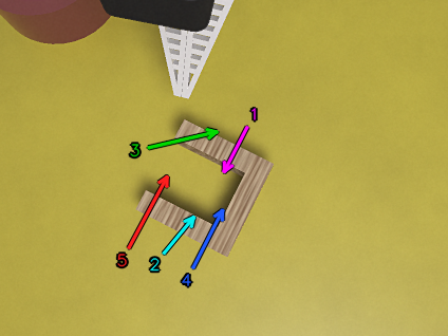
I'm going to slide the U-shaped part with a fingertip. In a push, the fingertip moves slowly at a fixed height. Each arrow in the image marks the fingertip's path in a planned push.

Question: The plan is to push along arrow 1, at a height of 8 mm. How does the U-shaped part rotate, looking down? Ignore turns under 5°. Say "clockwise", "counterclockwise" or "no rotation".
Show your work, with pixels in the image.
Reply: The push goes from (247, 127) to (224, 171).
In the image, it goes mostly down.
The center of mass is at (214, 192).
The push's line passes through the center of mass.
Pushing down, through the center of mass, slides it with almost no turn.
Answer: no rotation
